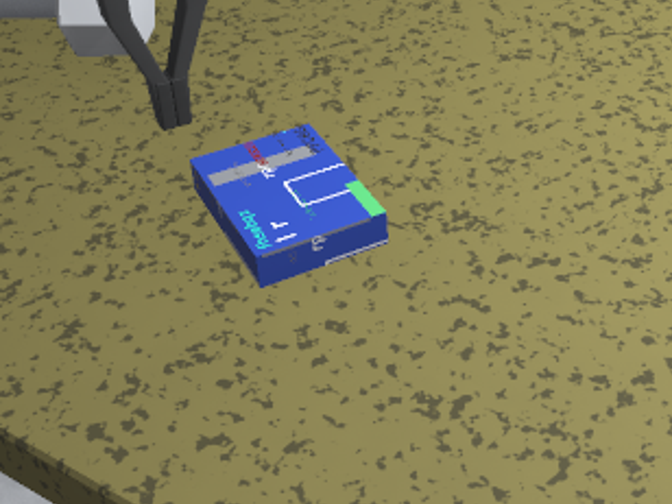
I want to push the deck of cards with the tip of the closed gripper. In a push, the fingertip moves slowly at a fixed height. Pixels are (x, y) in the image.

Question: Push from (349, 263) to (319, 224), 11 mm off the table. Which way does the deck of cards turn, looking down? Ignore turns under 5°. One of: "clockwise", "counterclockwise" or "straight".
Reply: straight
